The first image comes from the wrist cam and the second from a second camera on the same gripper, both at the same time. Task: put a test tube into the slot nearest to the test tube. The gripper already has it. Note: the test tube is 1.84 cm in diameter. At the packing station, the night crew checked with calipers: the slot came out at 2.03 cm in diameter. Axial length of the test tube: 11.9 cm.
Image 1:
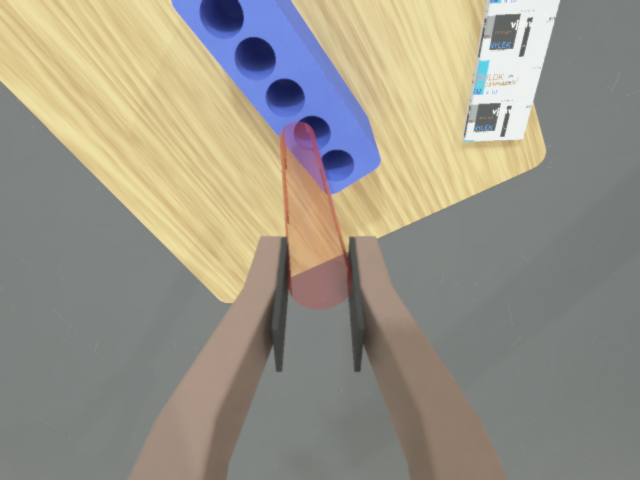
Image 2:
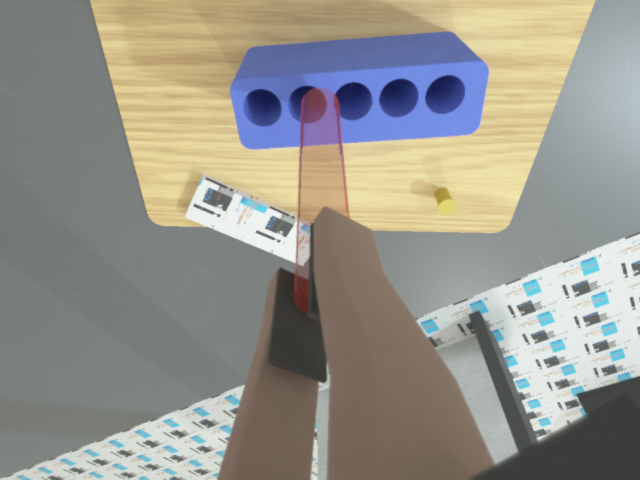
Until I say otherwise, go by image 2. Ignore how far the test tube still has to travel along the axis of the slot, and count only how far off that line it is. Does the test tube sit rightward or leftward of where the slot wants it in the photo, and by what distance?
Rightward, 6.3 mm
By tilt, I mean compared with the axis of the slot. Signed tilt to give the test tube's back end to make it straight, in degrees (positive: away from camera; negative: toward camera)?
-6°
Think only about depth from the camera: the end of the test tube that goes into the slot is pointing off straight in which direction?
Toward the camera
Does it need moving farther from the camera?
Yes.
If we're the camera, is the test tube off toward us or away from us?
toward us
